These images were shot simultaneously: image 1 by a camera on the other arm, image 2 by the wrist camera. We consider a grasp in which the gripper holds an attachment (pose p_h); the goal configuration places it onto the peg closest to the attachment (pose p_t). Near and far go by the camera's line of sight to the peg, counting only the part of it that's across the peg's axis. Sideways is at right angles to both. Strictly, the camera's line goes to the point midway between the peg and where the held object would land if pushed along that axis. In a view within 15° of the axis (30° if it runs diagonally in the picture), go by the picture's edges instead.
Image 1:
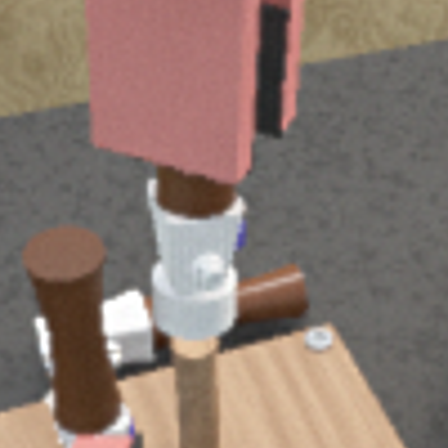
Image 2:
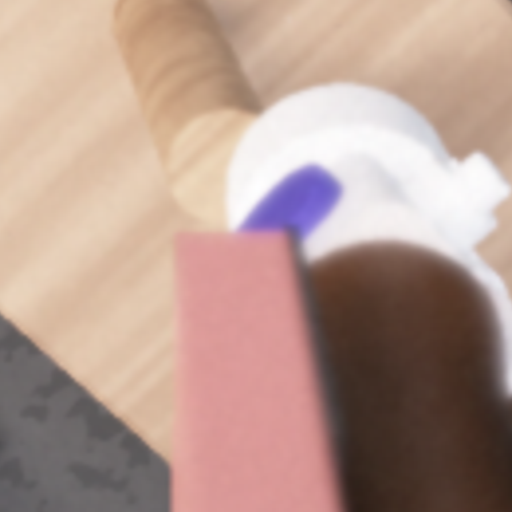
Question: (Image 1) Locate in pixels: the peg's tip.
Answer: (194, 341)
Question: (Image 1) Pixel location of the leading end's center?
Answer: (193, 315)
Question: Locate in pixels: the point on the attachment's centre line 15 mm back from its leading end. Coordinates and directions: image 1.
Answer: (194, 245)
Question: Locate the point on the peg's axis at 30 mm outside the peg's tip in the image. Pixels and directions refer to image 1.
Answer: (187, 216)
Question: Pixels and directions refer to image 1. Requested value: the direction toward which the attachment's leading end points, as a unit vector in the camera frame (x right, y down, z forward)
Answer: [-0.08, 0.77, 0.64]
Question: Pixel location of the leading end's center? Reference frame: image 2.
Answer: (339, 190)
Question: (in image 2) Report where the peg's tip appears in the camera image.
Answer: (226, 167)
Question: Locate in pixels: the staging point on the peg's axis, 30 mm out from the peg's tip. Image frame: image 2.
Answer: (308, 351)
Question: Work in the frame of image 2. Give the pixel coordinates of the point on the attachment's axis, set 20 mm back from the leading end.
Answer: (371, 318)
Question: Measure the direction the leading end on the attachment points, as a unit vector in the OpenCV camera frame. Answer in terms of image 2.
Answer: [0.00, -0.29, 0.96]
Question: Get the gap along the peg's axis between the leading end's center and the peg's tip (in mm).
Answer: 12.7
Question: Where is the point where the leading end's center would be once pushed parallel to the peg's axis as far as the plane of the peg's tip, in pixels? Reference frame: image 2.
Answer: (302, 124)
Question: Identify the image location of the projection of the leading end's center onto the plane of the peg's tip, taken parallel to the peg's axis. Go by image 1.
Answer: (196, 364)
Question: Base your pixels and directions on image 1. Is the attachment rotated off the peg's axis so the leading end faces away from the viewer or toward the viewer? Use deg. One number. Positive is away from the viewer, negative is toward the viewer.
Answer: -5
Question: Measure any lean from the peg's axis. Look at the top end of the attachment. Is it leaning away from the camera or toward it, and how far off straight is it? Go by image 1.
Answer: Away from the camera, 5 degrees
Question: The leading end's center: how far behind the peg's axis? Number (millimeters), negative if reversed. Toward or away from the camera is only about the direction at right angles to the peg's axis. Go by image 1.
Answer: -6.0
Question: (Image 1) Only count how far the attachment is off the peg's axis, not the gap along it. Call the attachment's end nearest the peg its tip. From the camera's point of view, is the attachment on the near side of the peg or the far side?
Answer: The near side.
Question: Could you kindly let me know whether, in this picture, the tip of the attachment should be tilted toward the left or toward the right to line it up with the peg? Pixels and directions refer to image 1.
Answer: The tip should be tilted toward the right.
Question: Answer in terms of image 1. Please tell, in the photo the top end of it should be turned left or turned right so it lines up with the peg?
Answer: left
